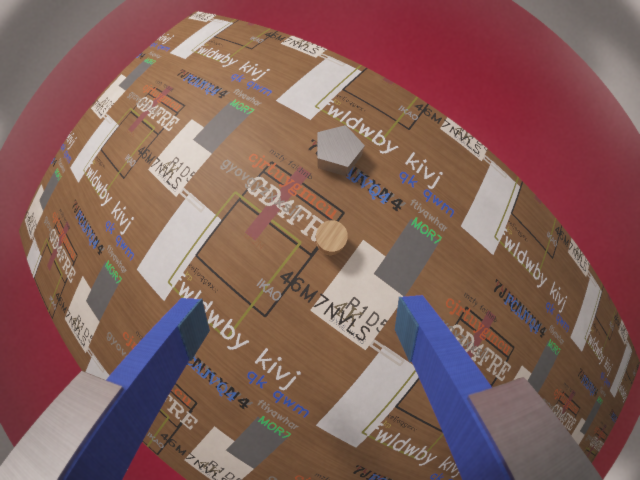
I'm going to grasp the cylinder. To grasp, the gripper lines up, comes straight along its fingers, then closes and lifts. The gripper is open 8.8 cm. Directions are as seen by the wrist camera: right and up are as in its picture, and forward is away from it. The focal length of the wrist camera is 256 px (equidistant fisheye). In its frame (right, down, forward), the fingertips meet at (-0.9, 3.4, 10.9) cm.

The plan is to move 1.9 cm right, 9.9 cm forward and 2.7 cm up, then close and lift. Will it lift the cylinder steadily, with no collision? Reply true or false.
true

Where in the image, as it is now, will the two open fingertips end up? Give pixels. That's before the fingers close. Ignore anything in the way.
(278, 250) and (385, 247)

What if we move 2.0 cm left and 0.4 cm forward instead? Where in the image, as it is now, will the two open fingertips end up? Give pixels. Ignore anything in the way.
(175, 309) and (351, 312)

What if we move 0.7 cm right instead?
(219, 316) and (410, 312)

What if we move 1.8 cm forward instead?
(219, 305) and (385, 303)
